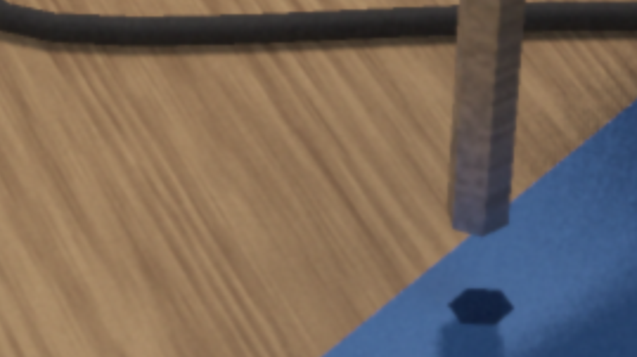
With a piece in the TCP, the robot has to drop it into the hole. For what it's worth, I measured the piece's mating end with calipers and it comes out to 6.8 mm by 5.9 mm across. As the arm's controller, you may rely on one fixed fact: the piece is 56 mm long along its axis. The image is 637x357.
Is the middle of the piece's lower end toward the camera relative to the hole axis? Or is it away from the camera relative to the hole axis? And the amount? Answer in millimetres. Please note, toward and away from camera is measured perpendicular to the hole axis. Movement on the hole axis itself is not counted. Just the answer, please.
away, 1.0 mm
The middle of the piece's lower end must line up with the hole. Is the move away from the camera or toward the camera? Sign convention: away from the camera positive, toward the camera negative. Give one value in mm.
-1.0
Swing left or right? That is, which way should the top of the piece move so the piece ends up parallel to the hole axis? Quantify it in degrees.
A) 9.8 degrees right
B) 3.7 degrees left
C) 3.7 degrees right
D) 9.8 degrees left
B
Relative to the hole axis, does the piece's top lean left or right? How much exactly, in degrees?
right, 3.7 degrees
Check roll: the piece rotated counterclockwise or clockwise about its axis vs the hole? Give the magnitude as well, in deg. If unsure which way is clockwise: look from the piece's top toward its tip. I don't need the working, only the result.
clockwise, 13.2 degrees
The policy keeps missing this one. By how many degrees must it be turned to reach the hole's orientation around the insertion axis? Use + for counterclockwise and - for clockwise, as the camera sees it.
13.2°
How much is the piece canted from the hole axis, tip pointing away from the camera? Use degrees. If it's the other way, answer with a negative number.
-0.3
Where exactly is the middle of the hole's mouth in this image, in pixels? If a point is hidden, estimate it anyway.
[481, 306]
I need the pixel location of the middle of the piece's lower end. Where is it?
[477, 220]
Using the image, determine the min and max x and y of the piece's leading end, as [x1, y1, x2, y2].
[451, 205, 503, 236]
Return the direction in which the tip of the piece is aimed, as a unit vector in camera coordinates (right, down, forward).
[-0.06, 0.80, 0.59]
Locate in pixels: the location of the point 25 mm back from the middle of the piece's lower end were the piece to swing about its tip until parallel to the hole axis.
[474, 17]
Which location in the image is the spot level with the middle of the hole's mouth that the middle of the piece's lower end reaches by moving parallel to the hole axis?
[478, 301]
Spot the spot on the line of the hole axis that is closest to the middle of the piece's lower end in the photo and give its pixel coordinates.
[480, 225]
